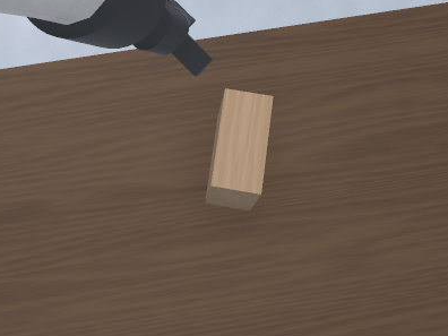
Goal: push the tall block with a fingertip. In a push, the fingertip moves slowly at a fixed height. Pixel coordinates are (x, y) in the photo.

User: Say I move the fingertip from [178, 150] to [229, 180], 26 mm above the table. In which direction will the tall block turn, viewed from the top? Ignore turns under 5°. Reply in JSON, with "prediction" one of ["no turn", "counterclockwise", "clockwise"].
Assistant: {"prediction": "counterclockwise"}
